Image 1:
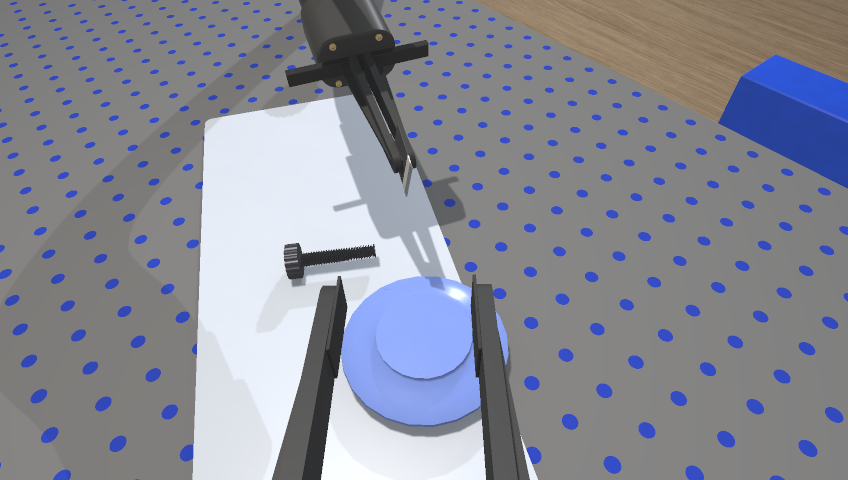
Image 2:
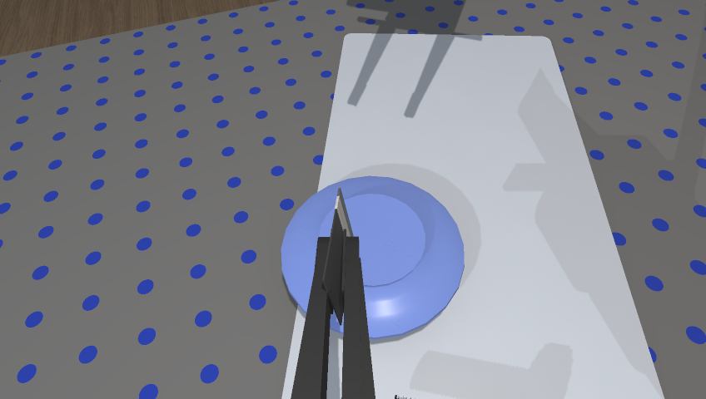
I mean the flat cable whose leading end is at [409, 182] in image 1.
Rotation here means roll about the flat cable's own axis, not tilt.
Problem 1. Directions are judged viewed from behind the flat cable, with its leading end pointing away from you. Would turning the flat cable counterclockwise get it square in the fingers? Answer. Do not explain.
No
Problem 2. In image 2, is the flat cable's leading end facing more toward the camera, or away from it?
Away
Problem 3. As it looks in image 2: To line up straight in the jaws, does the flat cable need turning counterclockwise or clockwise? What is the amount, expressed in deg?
9 deg clockwise
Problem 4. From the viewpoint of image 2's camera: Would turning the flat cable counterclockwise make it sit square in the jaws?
No
